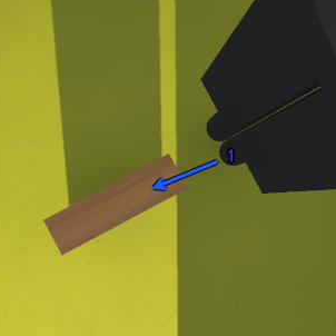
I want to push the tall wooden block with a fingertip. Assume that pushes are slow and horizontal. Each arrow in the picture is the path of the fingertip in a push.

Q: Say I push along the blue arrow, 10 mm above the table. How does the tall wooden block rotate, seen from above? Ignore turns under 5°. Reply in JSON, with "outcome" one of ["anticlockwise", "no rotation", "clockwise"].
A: {"outcome": "no rotation"}
